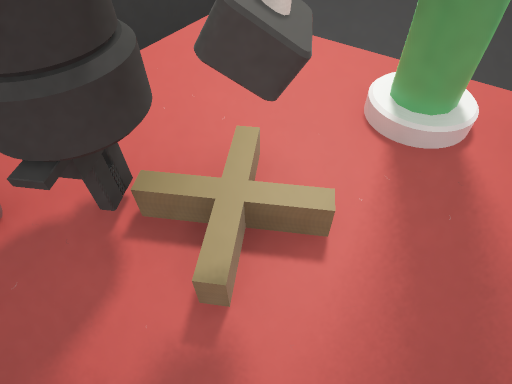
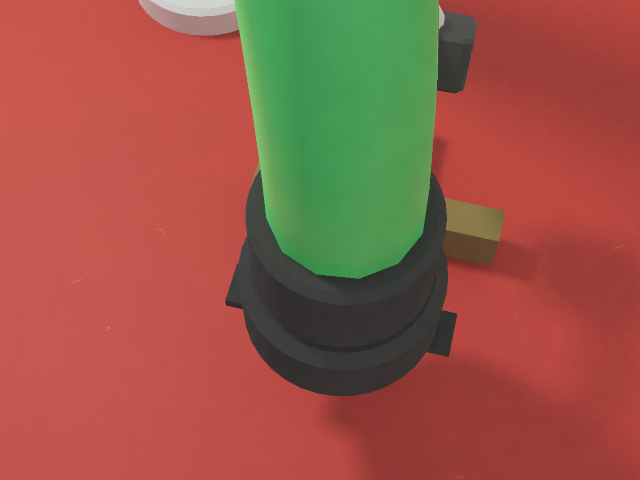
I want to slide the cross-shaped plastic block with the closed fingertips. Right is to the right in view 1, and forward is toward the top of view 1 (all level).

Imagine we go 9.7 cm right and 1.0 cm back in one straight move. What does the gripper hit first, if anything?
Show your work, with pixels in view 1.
Path of the gripper's tip: (117, 192) to (259, 202)
Height above the table: 1.2 cm to 1.2 cm
After 1.3 cm, a finger hits the cross-shaped plastic block at (147, 185).
Answer: The cross-shaped plastic block
